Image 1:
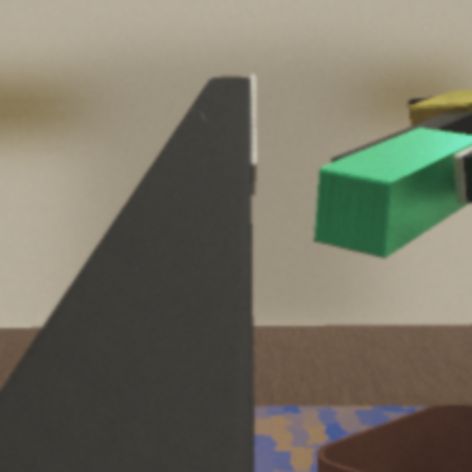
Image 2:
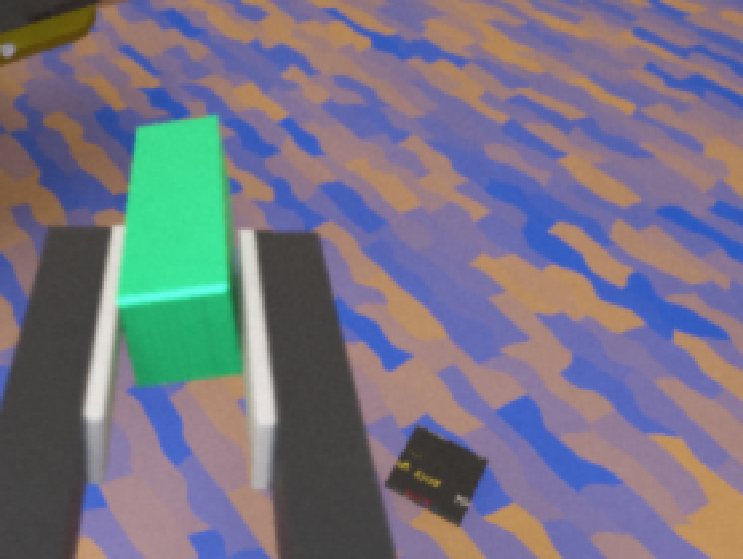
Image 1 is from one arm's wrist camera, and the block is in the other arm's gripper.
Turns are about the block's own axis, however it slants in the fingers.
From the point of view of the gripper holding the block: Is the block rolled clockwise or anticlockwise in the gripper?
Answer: anticlockwise
